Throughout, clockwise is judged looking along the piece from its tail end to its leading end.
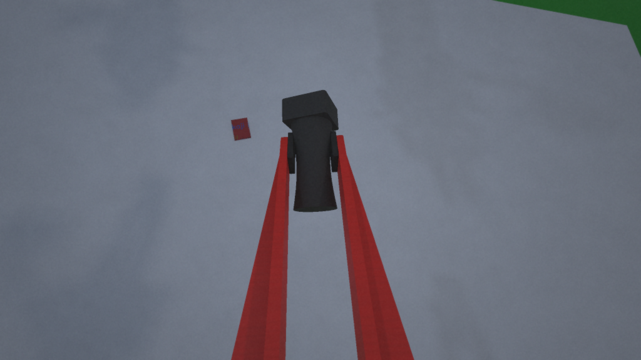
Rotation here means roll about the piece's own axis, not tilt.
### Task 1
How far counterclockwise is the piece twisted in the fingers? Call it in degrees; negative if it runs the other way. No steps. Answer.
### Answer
20
